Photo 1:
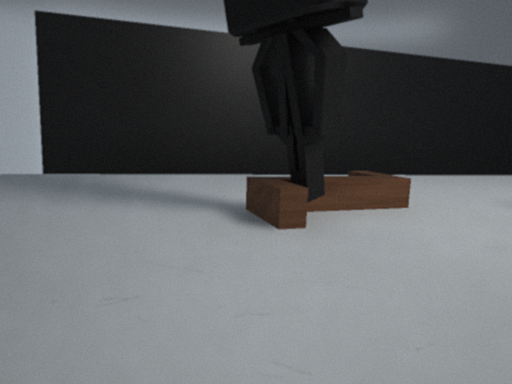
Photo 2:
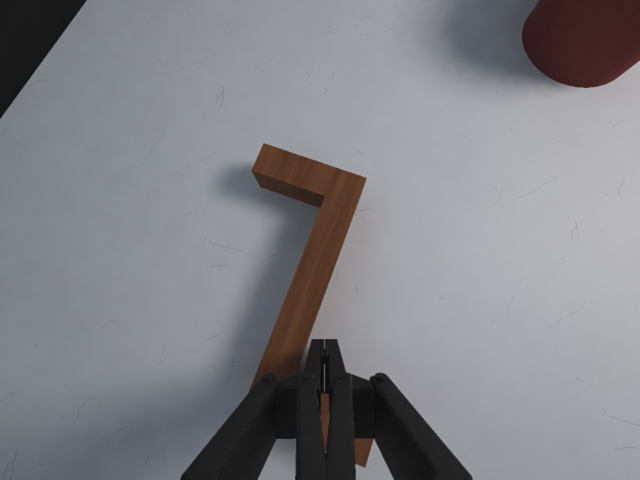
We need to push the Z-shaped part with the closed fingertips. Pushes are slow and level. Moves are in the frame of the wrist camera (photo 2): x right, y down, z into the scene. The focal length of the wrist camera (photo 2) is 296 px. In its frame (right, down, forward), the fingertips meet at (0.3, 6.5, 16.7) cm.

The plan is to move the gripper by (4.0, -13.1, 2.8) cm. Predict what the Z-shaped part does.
It slides along with almost no turn.

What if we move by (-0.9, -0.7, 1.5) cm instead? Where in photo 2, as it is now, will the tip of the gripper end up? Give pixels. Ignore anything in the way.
(309, 333)
